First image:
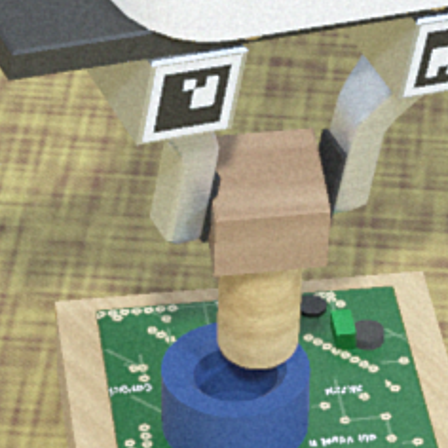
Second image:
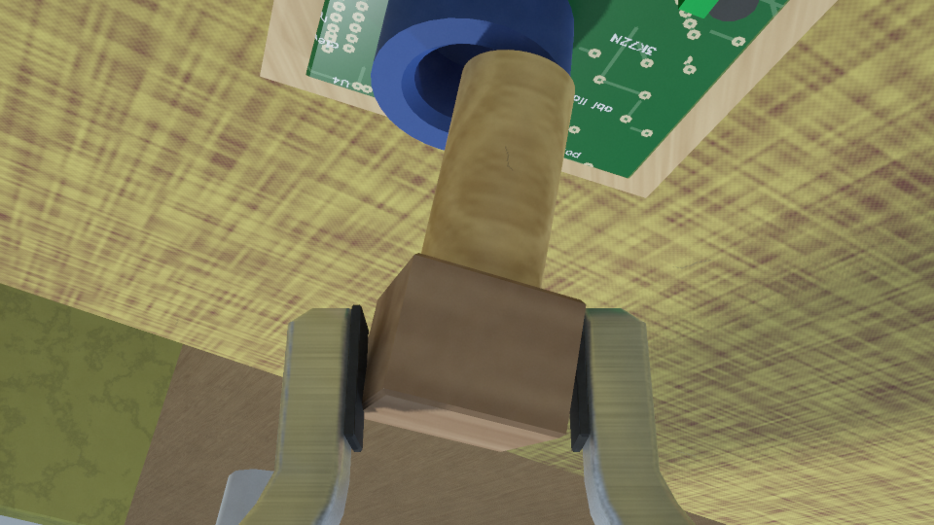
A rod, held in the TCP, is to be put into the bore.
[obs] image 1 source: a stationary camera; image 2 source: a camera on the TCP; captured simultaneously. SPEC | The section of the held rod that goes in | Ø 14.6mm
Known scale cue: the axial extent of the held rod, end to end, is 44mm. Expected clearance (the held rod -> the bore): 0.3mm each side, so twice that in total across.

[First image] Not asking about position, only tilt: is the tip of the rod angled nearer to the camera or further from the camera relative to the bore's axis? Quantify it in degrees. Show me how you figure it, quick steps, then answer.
If it were straight, the rod would be seen about 50° from end-on
It's seen about 39° from end-on
Its tail end leans 50 - 39 = 11° nearer to the camera, so its tip points further from the camera
So: Further, 11°
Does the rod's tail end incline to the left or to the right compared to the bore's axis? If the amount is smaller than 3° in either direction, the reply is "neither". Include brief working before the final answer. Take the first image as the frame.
Tip at (257, 337)
30 mm back along its center line: (262, 227)
If it were straight, that would be at (259, 205)
The difference has a component of 3.3 px to the right
At about 5.77 px/mm, that's 3.3 / 5.77 = 0.6 mm
Its tail end leans asin(0.6 / 30) = 1° that way, so its tip points to the left
So: neither
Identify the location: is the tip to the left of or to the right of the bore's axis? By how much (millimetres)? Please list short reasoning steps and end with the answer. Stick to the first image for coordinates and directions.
Tip at (257, 337), bore at (235, 368)
Gap along the axis ≈ 1.5 mm
Pushed straight in, it lands at (257, 343)
Its miss has a component of 21.4 px to the right
Scale that way ≈ 5.59 px/mm
Offset = 21.4 / 5.59 = 3.8 mm
So: Right, 3.8 mm
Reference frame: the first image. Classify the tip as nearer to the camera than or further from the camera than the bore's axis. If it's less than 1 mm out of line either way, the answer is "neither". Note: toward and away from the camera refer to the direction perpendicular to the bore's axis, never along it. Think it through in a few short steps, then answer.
The first image: tip at (257, 337), bore at (235, 368)
The second image: tip at (518, 84), bore at (468, 93)
Let g be the gap along the axis, d the offset away from the first image's camera, and s the offset to the right in the first image
s ≈ 3.8 mm
In the first image it looks 5.6 mm out along the axis: 0.76 g + 0.65 d = 5.6
In the second image it looks -2.2 mm out along the axis: 0.75 g - 0.62 d + 0.24 s = -2.2
Solving: g = 1.5 mm, d = 6.8 mm
So: Further
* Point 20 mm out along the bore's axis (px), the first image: (236, 281)
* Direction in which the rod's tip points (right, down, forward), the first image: [-0.10, 0.68, 0.73]
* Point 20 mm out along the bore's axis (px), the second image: (448, 217)
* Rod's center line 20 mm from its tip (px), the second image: (489, 226)
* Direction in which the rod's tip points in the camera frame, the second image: [0.19, -0.92, 0.34]
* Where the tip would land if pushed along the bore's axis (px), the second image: (519, 75)
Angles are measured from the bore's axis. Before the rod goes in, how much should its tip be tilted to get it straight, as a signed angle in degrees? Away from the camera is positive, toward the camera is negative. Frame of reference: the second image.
+11°
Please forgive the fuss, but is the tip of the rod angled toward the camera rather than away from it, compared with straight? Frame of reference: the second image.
Yes
